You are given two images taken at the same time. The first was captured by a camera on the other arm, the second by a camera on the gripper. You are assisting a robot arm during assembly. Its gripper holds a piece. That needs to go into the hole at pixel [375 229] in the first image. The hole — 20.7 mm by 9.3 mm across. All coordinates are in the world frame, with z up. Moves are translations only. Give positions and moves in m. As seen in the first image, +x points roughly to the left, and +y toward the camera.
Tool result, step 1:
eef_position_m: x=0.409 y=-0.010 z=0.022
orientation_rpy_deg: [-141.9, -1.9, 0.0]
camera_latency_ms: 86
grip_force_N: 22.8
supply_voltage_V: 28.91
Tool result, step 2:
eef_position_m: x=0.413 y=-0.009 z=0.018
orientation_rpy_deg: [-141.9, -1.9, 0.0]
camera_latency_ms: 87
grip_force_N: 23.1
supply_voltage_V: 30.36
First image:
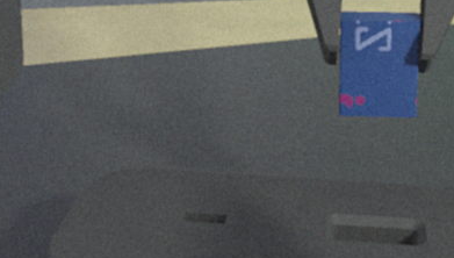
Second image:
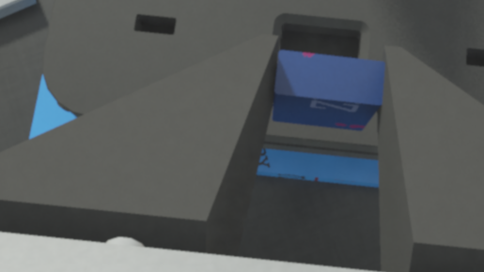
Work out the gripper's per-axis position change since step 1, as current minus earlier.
x=0.004 y=0.001 z=-0.004
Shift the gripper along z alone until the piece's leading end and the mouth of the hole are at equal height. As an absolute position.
x=0.413 y=-0.009 z=-0.004
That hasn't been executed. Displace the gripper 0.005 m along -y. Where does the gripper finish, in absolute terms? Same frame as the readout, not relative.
x=0.413 y=-0.014 z=0.018
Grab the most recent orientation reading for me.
[-141.9, -1.9, 0.0]
